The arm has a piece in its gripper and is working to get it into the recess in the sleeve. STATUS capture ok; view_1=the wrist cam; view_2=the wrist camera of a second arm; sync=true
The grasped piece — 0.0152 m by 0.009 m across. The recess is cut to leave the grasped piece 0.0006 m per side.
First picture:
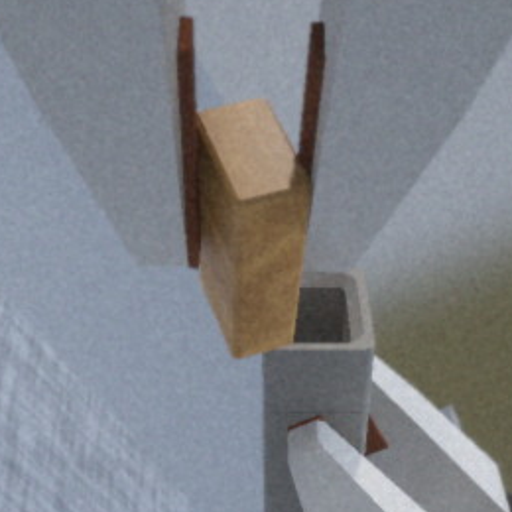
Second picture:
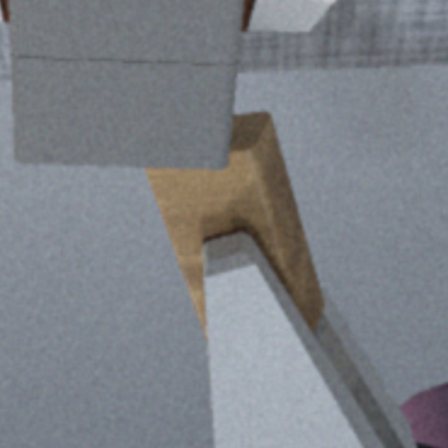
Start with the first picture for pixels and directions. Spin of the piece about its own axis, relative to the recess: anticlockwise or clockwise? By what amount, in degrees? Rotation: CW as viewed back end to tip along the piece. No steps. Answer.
21.4° anticlockwise

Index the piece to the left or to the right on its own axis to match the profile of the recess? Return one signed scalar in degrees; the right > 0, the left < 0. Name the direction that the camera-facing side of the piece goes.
-21.4

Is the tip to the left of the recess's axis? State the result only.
Yes

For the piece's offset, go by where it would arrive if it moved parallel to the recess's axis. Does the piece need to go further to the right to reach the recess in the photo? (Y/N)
Y

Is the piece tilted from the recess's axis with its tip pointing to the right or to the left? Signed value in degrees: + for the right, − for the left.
-3.1

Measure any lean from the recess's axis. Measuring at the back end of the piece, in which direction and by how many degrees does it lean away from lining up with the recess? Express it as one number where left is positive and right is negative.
-3.1°

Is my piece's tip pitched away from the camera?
Yes.

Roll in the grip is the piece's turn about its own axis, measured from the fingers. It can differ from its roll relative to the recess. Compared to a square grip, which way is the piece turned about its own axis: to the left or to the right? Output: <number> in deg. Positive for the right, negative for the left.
+21.4

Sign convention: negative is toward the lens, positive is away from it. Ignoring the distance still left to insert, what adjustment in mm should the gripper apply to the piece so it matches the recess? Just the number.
10.2

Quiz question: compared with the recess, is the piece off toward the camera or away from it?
Toward it
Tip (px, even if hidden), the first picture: (245, 311)
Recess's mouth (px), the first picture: (315, 305)
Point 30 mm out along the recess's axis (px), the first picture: (323, 112)
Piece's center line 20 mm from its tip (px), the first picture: (249, 212)
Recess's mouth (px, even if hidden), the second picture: (122, 129)
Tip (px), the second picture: (204, 132)
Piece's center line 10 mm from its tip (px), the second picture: (226, 201)
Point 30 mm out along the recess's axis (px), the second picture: (116, 340)
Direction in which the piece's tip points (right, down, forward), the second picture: [-0.30, -0.82, -0.49]
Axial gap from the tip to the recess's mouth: 5.6 mm
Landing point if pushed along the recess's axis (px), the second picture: (207, 91)
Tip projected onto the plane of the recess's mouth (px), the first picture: (246, 344)

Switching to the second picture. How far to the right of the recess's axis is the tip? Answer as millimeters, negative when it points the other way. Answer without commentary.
+9.6

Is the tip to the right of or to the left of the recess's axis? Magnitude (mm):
9.6 mm right
